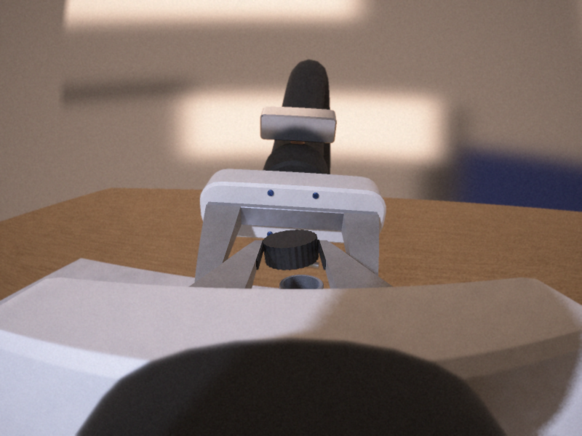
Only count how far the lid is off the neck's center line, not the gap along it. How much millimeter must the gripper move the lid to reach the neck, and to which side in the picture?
5.6 mm to the right
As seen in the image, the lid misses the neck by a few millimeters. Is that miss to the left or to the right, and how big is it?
To the left, 5.6 mm
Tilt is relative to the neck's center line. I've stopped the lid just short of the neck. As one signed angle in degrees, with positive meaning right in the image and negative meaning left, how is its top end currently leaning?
-6°
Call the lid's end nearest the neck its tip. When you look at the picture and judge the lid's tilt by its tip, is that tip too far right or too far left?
The tip is too far right.
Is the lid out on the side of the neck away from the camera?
Yes
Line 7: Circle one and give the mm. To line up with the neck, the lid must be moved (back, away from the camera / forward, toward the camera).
Forward, toward the camera, 8.4 mm
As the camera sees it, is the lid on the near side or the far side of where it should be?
the far side
